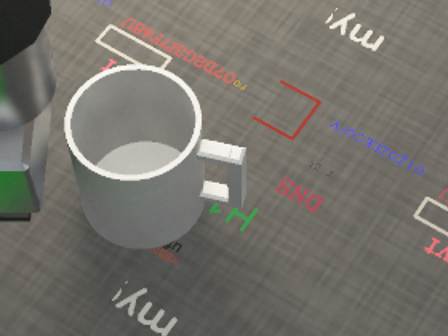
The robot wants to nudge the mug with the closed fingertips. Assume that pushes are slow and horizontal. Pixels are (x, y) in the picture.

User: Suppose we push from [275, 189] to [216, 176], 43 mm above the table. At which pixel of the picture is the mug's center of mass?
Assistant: [148, 166]

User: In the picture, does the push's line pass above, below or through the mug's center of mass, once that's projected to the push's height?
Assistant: Through it

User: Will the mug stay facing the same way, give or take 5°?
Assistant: Yes
